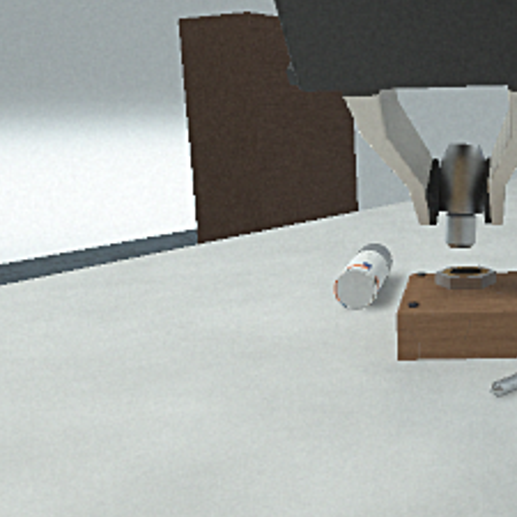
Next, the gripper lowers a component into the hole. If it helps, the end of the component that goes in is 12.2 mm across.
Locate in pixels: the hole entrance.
(465, 271)
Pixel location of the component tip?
(459, 247)
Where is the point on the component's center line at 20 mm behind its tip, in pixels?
(462, 195)
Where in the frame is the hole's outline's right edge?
(482, 271)
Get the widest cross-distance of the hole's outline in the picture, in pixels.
33
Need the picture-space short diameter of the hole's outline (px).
7
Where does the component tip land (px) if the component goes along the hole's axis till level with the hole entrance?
(460, 269)
